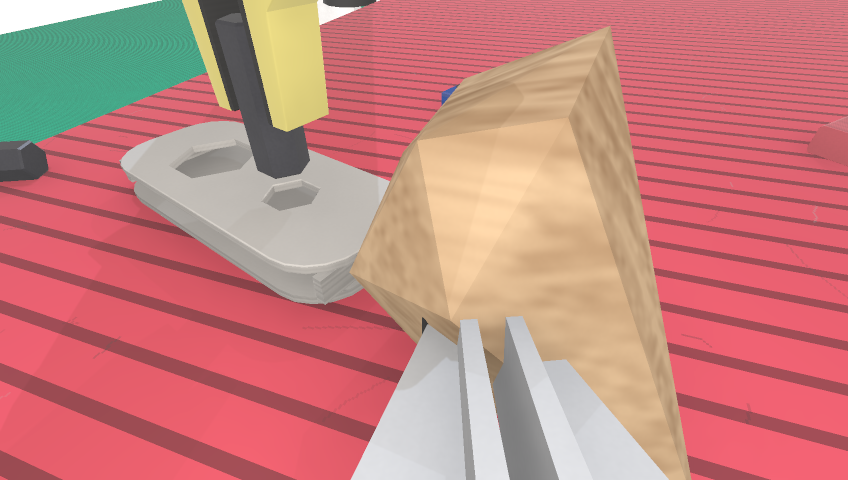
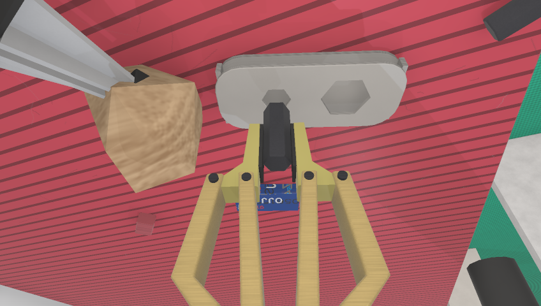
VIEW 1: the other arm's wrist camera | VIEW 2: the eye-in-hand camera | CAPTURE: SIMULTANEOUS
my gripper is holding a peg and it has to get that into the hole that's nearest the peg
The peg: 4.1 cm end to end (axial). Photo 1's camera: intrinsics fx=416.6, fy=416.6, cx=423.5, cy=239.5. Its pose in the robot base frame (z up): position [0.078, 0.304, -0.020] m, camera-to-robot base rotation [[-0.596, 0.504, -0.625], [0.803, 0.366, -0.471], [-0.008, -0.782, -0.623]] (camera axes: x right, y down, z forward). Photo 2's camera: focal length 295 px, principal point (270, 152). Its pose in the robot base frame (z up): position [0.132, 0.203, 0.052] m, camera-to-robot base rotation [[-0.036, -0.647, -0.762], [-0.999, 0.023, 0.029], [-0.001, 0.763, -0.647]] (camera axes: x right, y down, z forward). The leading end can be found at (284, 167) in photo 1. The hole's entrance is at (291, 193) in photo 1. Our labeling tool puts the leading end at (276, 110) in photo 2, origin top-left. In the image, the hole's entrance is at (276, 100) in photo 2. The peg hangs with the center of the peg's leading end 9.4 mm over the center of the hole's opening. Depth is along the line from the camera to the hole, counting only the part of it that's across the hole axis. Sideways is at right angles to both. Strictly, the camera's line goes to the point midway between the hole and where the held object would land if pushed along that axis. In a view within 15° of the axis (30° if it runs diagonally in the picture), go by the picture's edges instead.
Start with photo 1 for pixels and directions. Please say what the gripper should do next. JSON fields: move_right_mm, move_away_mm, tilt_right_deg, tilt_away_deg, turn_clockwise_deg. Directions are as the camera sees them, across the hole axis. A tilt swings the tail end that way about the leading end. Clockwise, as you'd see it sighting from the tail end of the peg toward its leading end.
{"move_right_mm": 0.0, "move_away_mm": 0.0, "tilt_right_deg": 0, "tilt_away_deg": 0, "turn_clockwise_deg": 0}
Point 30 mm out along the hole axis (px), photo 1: (268, 99)
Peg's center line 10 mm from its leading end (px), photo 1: (277, 136)
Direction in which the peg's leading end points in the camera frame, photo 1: [0.01, 0.78, 0.62]
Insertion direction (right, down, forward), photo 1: [0.01, 0.78, 0.62]
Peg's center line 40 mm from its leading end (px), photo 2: (277, 163)
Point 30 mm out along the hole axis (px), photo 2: (277, 135)
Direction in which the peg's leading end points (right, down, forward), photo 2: [0.00, -0.76, 0.65]
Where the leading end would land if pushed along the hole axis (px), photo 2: (276, 100)
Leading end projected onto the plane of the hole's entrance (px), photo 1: (291, 193)
